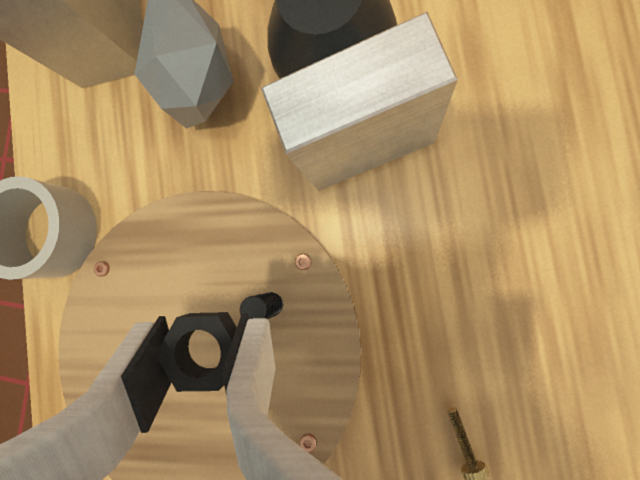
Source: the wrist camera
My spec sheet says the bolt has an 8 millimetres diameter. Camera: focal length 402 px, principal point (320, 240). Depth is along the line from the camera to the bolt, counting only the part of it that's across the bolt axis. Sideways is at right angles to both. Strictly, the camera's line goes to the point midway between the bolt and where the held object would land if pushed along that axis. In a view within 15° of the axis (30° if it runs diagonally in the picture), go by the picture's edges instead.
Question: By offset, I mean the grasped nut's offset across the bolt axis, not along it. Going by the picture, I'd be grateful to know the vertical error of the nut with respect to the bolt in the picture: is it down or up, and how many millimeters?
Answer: Down, 4 mm
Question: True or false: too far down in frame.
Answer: True
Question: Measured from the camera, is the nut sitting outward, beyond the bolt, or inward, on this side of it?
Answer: Inward
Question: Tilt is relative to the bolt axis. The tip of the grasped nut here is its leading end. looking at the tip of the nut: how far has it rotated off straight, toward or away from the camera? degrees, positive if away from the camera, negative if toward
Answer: +6.4°
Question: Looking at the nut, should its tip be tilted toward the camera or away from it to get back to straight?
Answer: toward
